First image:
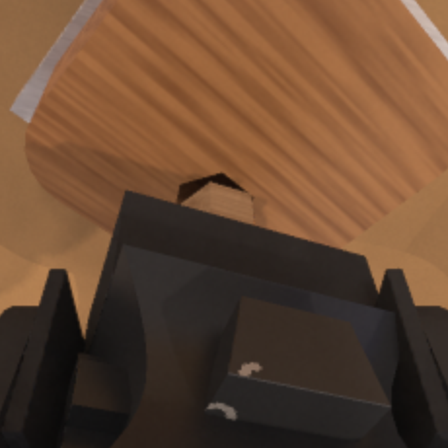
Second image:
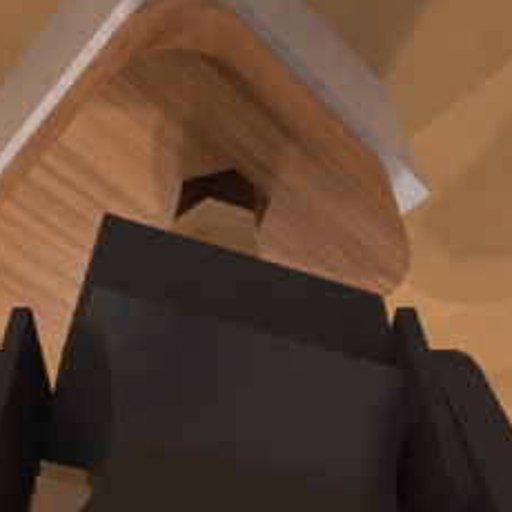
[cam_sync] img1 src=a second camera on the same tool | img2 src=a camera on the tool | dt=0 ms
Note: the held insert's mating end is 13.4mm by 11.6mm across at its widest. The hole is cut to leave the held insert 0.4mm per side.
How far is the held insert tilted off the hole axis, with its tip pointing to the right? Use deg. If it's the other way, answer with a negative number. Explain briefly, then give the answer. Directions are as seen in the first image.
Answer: Tip at [217, 215]
30 mm back along its center line: [225, 359]
If it were straight, that would be at [225, 359]
The difference has a component of 0.0 px to the right
At about 8.15 px/mm, that's 0.0 / 8.15 = 0.0 mm
Its tail end leans asin(0.0 / 30) = 0° that way
=> 0

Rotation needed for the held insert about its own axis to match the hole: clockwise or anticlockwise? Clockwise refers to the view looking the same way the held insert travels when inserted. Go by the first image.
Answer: clockwise

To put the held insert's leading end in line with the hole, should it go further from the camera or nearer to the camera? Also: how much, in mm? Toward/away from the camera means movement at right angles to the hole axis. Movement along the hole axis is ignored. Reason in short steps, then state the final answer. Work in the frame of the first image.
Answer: The first image: tip at [217, 215], hole at [212, 208]
The second image: tip at [215, 235], hole at [221, 210]
Let g be the gap along the axis, d the offset away from the first image's camera, and s the offset to the right in the first image
s ≈ 0.7 mm
In the first image it looks 1.1 mm out along the axis: 0.57 g + 0.82 d - 0.01 s = 1.1
In the second image it looks 3.4 mm out along the axis: 0.59 g - 0.81 d + 0.02 s = 3.4
Solving: g = 3.9 mm, d = -1.4 mm
=> further, 1.4 mm
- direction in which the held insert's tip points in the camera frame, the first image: [-0.03, -0.69, 0.73]
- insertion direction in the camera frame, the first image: [-0.03, -0.69, 0.73]
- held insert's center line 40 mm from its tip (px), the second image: [211, 493]
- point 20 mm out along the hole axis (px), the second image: [220, 310]
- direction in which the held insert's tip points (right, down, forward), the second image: [0.03, -0.73, 0.68]
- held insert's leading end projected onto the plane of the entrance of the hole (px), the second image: [216, 218]
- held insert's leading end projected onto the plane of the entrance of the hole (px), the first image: [216, 201]

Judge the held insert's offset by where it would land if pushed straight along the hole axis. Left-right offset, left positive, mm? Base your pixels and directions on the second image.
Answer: 0.7 mm

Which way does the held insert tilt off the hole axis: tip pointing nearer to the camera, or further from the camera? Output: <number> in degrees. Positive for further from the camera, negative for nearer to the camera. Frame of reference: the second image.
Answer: 0

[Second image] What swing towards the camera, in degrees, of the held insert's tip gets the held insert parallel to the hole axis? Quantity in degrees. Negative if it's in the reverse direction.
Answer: 0
